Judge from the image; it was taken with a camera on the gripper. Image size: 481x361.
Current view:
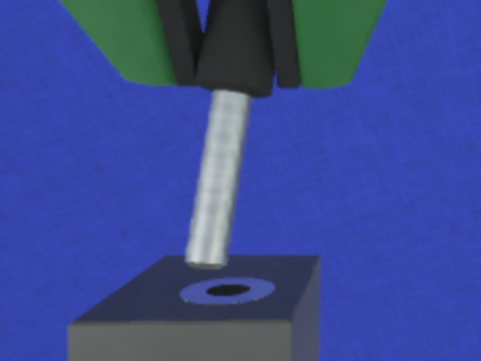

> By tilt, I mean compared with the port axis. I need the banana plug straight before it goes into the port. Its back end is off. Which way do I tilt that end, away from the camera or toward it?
Toward the camera.

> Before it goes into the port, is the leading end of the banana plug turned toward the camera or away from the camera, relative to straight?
toward

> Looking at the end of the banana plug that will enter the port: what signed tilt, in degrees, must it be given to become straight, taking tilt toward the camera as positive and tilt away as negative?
-10°

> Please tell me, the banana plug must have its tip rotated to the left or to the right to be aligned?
To the right.

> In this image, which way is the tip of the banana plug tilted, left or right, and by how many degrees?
Left, 8 degrees

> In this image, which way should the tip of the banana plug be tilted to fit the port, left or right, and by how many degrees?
Right, 8 degrees

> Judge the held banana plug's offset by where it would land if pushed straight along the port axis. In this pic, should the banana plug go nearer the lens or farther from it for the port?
Farther

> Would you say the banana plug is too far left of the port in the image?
Yes
